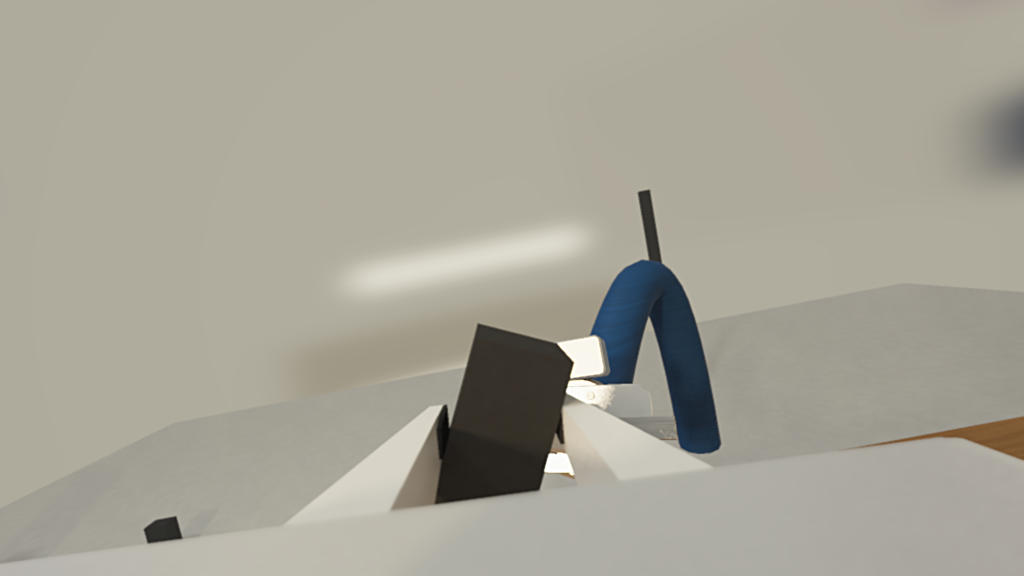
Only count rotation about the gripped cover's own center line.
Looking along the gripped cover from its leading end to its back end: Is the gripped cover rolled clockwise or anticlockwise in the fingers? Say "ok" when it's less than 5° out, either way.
Anticlockwise
